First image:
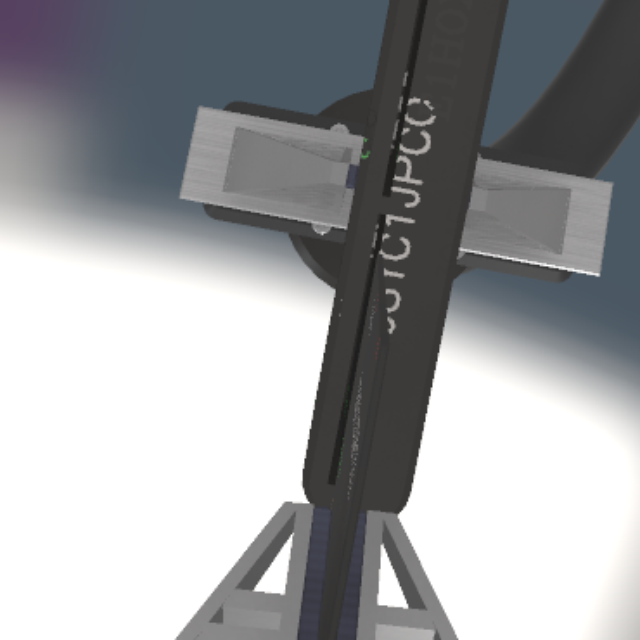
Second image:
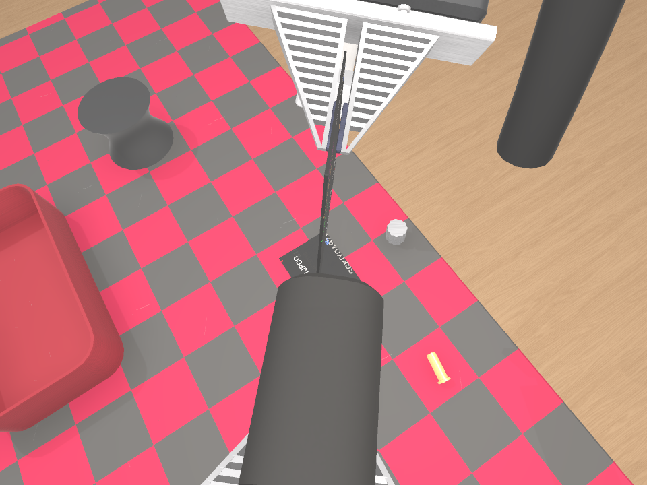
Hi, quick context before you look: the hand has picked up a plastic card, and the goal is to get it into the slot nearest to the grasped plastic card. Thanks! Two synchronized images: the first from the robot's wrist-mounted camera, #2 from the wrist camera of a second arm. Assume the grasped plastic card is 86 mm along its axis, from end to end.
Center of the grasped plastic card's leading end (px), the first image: [350, 415]
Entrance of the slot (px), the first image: [356, 351]
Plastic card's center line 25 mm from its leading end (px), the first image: [346, 457]
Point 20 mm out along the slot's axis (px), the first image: [351, 399]
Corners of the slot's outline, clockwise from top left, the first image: [377, 217], [386, 218], [336, 481], [328, 480]
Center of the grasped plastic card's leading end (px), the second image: [319, 252]
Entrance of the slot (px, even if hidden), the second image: [306, 336]
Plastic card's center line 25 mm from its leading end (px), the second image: [327, 199]
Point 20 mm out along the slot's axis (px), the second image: [316, 269]
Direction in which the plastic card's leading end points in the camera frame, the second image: [-0.09, 0.68, -0.72]
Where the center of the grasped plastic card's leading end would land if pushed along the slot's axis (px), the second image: [306, 336]
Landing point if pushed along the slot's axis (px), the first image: [357, 352]
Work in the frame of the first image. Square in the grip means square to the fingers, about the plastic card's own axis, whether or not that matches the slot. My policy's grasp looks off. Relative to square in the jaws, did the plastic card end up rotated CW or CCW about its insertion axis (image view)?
CW
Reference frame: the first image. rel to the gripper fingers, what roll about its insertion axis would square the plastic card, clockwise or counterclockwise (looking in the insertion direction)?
counterclockwise
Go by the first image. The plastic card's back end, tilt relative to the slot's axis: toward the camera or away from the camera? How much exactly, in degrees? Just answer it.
Toward, 13°
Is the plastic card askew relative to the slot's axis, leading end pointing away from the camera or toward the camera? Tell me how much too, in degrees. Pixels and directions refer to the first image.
Away, 13°
